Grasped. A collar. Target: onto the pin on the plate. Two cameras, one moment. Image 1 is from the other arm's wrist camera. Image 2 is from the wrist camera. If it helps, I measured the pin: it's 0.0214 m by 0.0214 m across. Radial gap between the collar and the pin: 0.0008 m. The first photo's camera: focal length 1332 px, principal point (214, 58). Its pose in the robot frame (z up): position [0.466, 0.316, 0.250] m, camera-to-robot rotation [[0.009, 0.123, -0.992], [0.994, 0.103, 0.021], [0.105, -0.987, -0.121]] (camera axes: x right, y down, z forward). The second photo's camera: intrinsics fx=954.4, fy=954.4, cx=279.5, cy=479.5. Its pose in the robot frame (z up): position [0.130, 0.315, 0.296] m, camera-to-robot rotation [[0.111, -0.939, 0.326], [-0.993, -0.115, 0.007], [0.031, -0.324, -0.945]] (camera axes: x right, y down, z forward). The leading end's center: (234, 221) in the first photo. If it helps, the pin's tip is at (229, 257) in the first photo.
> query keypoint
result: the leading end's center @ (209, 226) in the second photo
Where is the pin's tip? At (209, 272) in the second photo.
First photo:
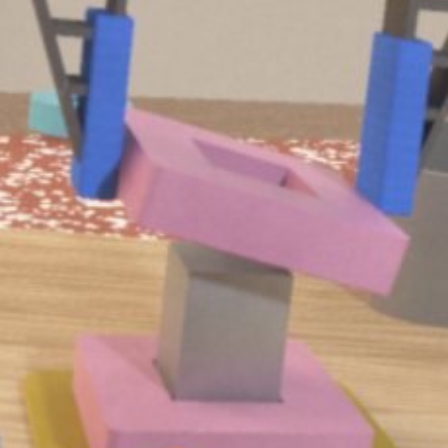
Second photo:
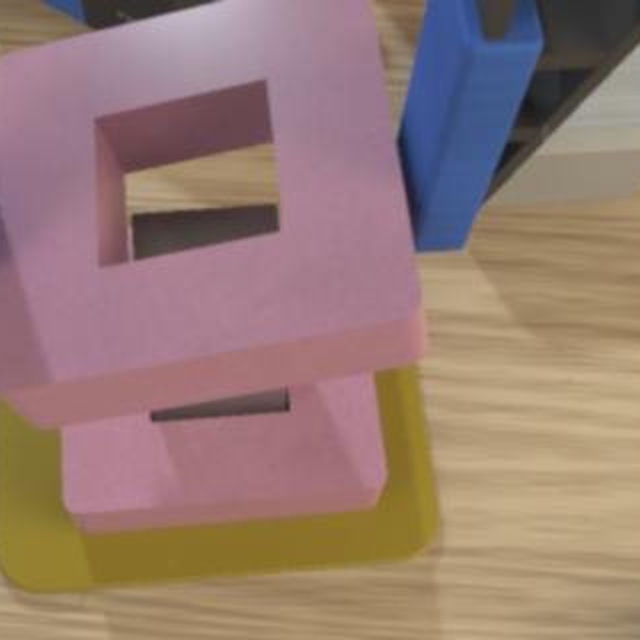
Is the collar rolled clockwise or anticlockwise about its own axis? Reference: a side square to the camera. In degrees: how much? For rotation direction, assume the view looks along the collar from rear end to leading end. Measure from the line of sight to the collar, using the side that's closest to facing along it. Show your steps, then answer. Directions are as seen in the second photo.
Across its leading end, its midline runs from (29, 263) to (401, 186)
Square to the camera, that would run from (36, 308) to (385, 143)
So it's rolled about 17° clockwise
Answer: clockwise, 17 deg
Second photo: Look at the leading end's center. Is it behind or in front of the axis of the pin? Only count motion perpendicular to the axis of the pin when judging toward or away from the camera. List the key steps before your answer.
The second photo: leading end at (209, 226), pin at (209, 272)
The first photo: leading end at (234, 221), pin at (229, 257)
Let g be the gap along the axis, d the offset away from the second photo's camera, and s the offset to the right in the second photo
s ≈ 0.4 mm
In the second photo it looks 6.1 mm out along the axis: 0.52 g + 0.85 d = 6.1
In the first photo it looks 7.4 mm out along the axis: 0.96 g - 0.26 d - 0.06 s = 7.4
Solving: g = 8.3 mm, d = 2.1 mm
Answer: behind
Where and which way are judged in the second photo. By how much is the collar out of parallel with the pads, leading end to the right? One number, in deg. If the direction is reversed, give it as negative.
13
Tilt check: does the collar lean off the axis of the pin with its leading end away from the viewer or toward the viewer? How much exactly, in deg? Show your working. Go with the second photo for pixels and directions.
Leading end at (209, 226)
10 mm back along its center line: (188, 180)
If it were straight, that would be at (206, 180)
The difference has a component of 2.5 px away from the viewer
At about 6.73 px/mm, that's 2.5 / 6.73 = 0.4 mm
Its rear end leans asin(0.4 / 10) = 2° that way, so its leading end points toward the viewer
Answer: toward, 2 deg
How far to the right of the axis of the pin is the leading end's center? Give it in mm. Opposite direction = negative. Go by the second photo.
0.4
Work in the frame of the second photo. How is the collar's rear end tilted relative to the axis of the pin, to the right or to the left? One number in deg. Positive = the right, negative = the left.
-13
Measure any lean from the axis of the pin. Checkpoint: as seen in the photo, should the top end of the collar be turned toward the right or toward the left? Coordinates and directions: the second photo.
right
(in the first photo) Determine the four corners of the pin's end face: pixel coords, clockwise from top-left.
(168, 241), (266, 245), (294, 275), (188, 271)
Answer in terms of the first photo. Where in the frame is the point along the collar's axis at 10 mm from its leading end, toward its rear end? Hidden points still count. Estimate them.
(250, 174)
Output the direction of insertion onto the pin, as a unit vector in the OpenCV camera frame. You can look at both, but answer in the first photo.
[-0.11, 0.99, 0.12]
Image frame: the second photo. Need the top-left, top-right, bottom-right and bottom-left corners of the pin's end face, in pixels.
(130, 213), (276, 203), (291, 333), (138, 345)
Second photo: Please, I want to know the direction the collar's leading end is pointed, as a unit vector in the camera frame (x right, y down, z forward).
[0.20, 0.33, 0.92]
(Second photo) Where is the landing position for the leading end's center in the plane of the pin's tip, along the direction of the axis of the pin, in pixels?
(211, 259)
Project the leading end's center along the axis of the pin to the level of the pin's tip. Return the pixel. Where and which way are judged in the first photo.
(229, 260)
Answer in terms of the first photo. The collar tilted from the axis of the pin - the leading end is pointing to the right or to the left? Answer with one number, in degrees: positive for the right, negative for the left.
-13
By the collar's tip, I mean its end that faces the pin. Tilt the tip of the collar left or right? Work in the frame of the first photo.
Right
